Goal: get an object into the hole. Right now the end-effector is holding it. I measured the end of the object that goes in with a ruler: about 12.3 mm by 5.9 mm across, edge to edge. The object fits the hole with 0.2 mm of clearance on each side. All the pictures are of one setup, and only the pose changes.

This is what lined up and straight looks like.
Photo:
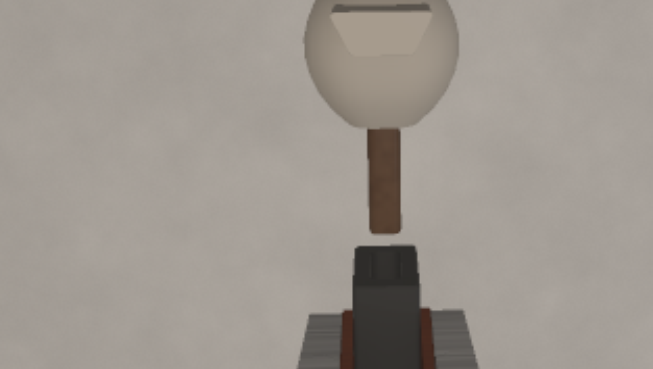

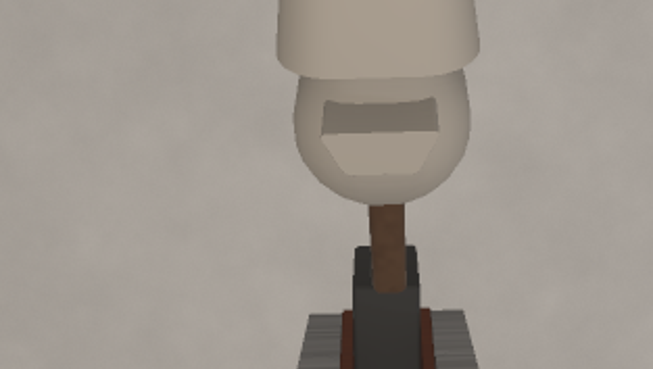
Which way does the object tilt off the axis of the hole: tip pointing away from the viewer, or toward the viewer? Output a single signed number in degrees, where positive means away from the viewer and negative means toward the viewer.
18
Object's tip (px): (389, 269)
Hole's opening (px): (385, 264)
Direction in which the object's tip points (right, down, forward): [0.01, 0.84, 0.54]

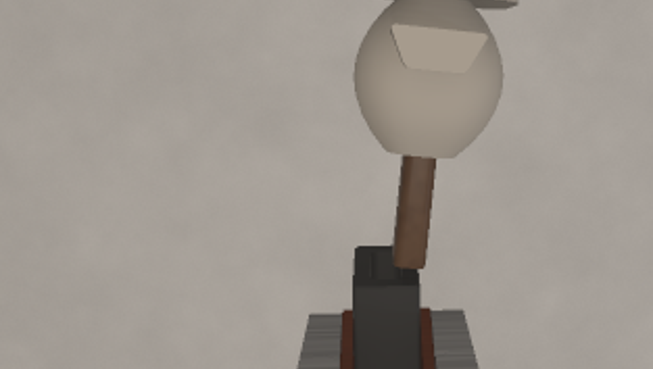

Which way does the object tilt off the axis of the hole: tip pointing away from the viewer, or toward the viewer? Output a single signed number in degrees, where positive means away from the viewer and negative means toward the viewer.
-12
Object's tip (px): (408, 260)
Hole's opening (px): (385, 264)
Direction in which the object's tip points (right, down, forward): [-0.10, 0.99, 0.04]

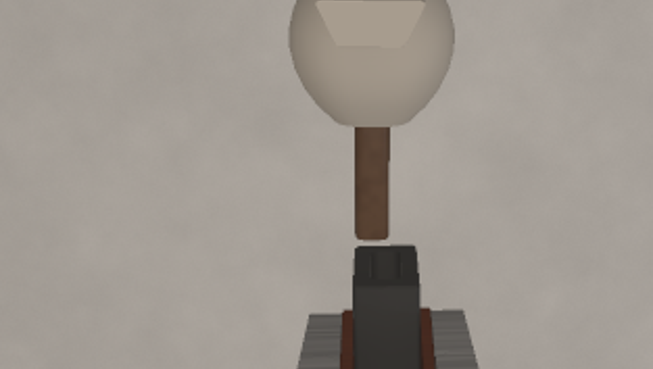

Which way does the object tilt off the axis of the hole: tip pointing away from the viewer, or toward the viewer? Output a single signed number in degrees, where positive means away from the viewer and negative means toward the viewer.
-1
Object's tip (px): (372, 227)
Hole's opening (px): (385, 264)
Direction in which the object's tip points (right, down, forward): [-0.02, 0.97, 0.24]

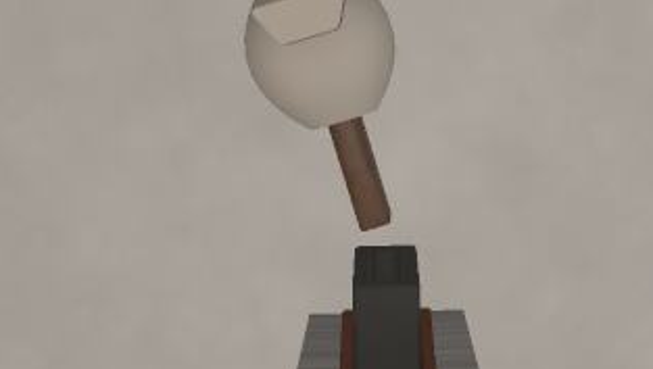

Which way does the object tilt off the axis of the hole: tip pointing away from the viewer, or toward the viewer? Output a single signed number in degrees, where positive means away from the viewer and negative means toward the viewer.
-12
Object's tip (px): (376, 222)
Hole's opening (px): (385, 264)
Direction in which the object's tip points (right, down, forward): [0.29, 0.96, 0.05]
